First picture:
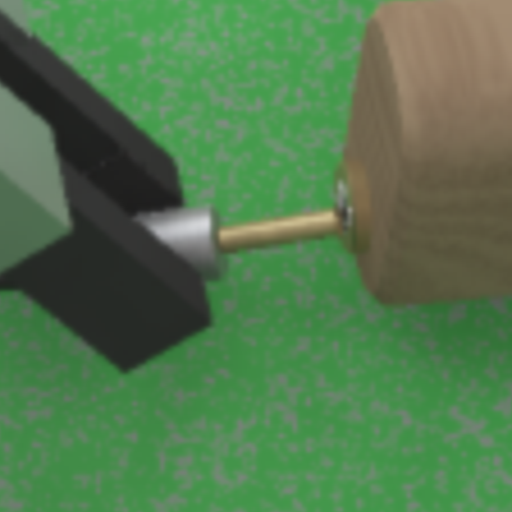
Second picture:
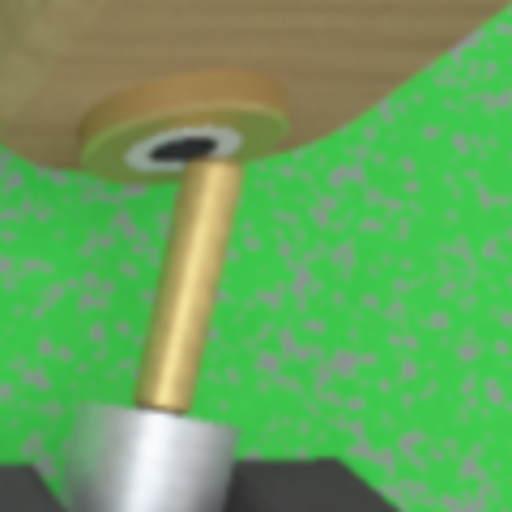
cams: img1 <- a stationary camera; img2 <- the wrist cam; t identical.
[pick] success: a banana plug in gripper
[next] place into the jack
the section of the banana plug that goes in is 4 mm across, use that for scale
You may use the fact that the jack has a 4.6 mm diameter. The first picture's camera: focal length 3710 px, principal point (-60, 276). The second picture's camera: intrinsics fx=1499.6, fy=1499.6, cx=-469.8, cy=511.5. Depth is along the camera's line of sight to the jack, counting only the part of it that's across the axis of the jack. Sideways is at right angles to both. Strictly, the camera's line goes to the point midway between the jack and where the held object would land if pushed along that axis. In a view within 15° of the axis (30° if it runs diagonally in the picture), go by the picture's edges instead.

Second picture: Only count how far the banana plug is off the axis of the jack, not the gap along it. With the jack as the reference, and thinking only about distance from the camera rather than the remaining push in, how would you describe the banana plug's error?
Further from the camera than the target
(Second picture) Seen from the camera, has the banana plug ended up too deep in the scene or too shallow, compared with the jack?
Too deep
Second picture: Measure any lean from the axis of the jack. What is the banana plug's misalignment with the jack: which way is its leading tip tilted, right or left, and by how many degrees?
Right, 17.3 degrees
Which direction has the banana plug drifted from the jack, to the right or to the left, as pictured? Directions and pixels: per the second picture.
It has drifted to the right.
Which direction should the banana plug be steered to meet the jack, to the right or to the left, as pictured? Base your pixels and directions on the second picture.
It should be steered to the left.
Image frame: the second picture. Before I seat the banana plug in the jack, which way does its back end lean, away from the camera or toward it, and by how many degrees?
Away from the camera, by 12.4 degrees.
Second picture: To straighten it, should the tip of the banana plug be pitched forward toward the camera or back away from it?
The tip should be pitched back away from the camera.
